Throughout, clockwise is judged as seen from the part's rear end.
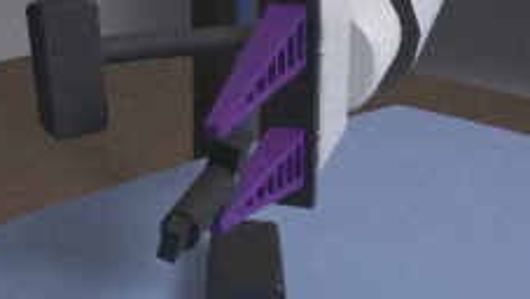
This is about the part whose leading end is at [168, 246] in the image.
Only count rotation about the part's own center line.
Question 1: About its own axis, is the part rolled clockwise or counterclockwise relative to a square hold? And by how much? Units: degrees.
Counterclockwise, 17.5°

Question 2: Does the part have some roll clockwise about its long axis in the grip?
No
